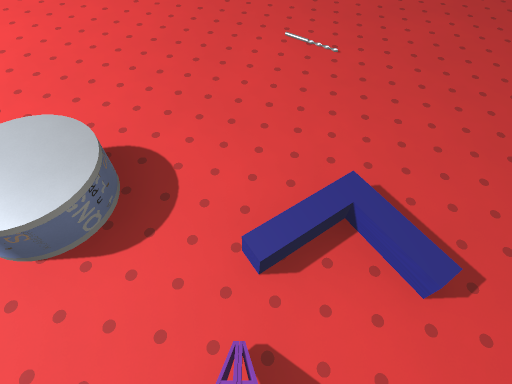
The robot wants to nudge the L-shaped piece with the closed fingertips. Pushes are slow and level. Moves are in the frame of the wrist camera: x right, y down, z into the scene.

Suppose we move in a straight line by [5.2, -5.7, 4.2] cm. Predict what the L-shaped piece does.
It slides, and turns clockwise by about 10° (seen from above).
